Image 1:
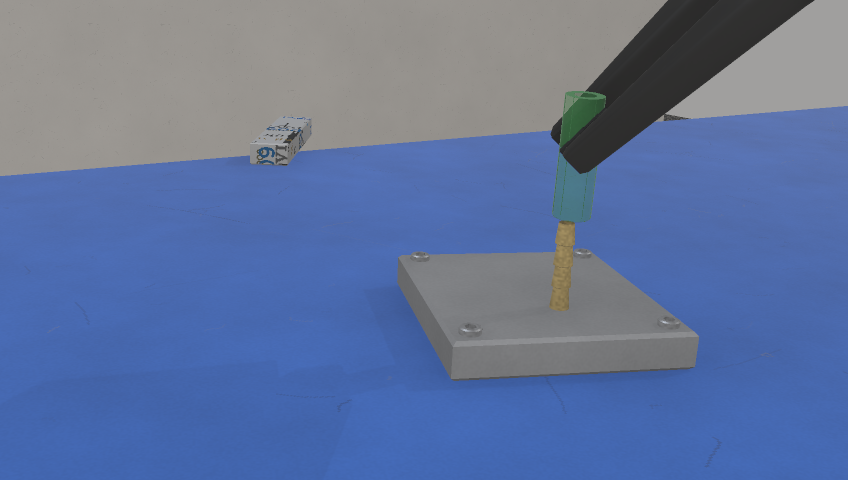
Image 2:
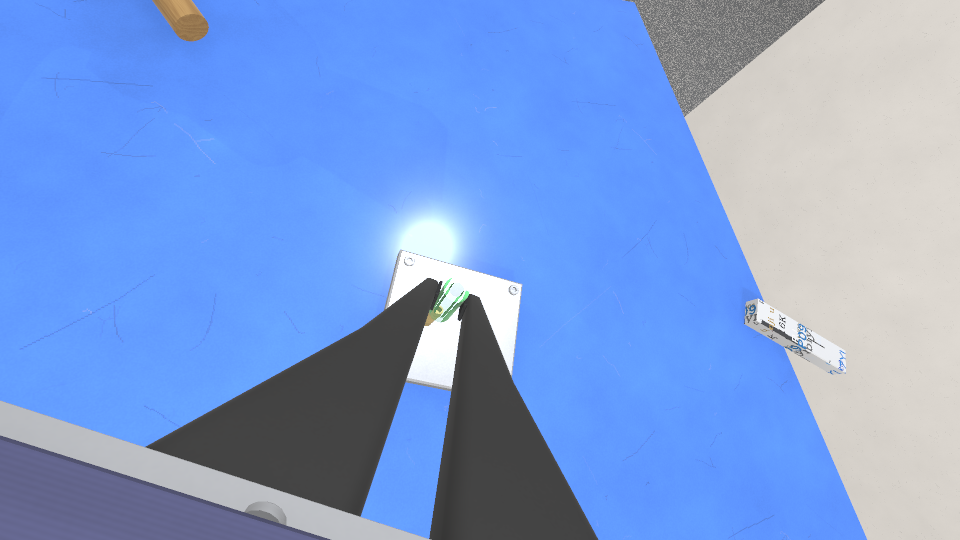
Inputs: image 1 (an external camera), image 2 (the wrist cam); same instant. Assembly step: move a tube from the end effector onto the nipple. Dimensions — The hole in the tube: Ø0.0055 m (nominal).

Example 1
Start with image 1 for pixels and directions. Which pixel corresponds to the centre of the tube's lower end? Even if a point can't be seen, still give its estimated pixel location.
(571, 216)
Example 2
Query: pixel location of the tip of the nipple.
(566, 222)
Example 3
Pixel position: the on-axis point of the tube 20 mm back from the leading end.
(580, 138)
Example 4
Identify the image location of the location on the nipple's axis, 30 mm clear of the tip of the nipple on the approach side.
(578, 102)
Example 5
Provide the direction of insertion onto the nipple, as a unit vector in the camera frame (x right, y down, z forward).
[-0.05, 0.96, 0.28]
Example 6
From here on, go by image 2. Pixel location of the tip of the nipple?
(439, 309)
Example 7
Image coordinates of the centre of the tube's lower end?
(440, 311)
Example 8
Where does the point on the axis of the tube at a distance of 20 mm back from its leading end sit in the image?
(450, 298)
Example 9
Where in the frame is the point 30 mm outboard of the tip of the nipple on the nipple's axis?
(460, 290)
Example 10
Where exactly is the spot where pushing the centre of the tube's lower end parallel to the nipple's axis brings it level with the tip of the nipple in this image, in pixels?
(439, 312)
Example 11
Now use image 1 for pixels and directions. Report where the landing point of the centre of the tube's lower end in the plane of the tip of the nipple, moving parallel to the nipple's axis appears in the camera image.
(570, 222)
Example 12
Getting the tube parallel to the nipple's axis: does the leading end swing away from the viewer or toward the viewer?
toward
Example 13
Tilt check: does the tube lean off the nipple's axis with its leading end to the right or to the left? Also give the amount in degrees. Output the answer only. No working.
1.3° left
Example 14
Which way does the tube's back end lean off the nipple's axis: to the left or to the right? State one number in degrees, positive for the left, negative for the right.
-1.3
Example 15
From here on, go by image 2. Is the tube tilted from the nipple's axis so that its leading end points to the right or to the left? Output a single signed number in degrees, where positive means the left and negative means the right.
-4.1
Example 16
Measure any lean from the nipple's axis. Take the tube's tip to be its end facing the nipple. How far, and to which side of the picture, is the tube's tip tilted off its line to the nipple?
4.1° to the right
